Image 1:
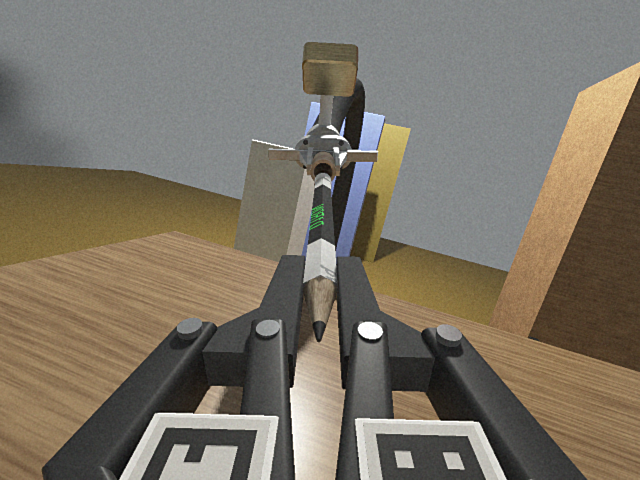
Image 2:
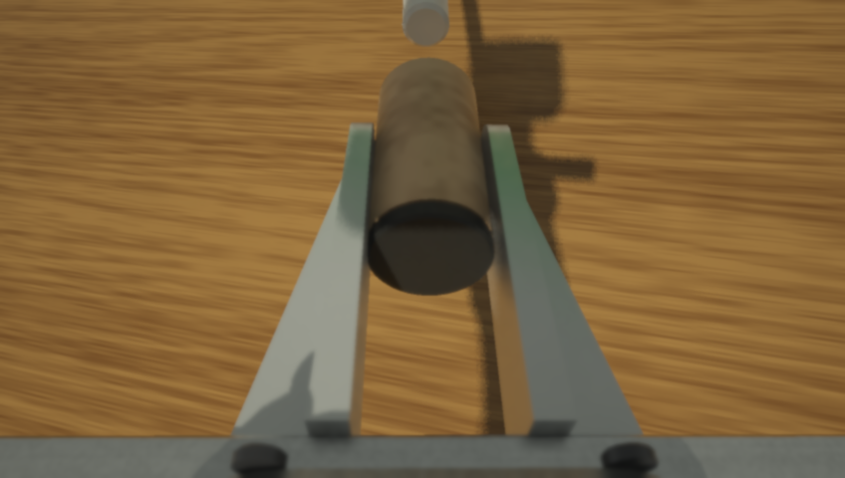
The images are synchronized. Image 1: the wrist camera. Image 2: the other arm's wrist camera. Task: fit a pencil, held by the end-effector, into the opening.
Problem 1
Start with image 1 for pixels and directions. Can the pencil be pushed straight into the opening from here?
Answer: Yes. It's lined up and straight, so slide it straight in.
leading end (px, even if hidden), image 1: x=322, y=180
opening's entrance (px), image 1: x=323, y=172
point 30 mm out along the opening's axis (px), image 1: x=322, y=182
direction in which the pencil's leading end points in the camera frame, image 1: [0.01, -0.42, 0.91]
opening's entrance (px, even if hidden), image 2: x=427, y=101
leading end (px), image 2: x=425, y=27
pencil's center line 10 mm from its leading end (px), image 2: x=425, y=7
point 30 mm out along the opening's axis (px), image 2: x=425, y=26
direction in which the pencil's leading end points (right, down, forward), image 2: [0.01, 0.75, -0.66]
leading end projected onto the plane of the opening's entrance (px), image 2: x=427, y=98
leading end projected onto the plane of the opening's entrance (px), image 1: x=323, y=171
